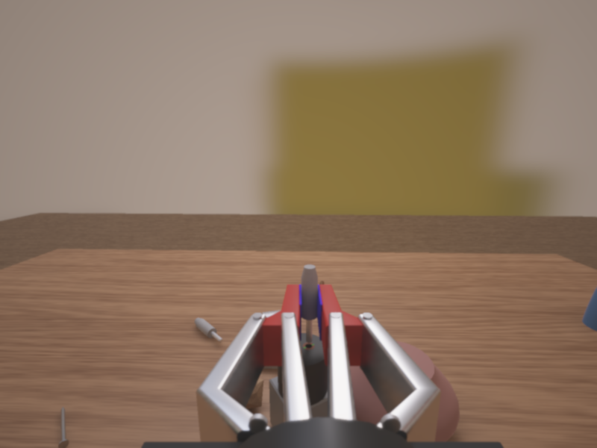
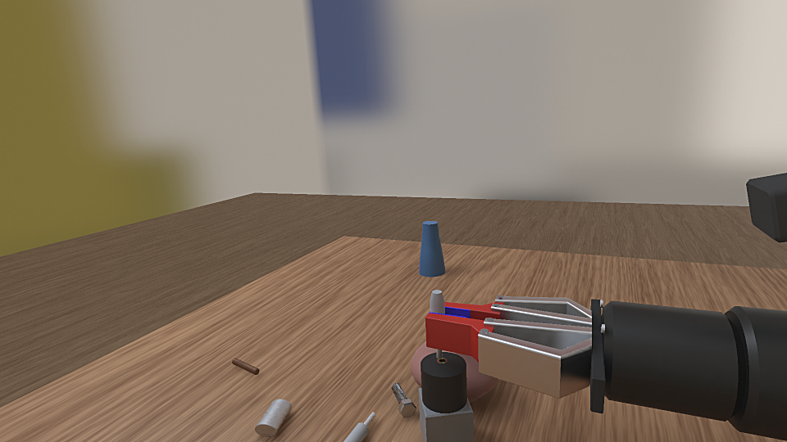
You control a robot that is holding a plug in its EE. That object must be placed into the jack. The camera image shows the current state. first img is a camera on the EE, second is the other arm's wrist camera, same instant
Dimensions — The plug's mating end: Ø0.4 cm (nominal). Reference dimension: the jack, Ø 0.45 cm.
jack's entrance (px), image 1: [308, 346]
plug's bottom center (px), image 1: [308, 341]
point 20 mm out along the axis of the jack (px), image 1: [308, 317]
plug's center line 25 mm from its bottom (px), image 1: [309, 305]
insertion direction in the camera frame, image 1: [0.00, 0.97, 0.22]
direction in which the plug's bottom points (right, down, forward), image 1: [0.00, 0.97, 0.22]
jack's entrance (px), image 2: [442, 360]
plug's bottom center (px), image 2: [439, 358]
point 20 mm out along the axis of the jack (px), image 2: [441, 334]
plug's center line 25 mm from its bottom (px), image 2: [438, 325]
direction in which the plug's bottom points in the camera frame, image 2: [0.06, 0.97, 0.23]
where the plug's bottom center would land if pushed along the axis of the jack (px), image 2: [439, 360]
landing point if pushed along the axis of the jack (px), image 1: [308, 343]
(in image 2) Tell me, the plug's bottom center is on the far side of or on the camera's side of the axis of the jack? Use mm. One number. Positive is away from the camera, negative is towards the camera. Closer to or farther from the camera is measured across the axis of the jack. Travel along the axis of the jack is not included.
+0.9
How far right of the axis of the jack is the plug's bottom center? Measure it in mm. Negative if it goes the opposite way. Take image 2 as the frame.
-1.9
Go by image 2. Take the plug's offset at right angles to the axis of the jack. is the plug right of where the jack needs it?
no
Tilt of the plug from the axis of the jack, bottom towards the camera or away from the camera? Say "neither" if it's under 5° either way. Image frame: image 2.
neither
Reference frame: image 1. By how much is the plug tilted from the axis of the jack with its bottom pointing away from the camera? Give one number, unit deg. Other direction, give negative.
0
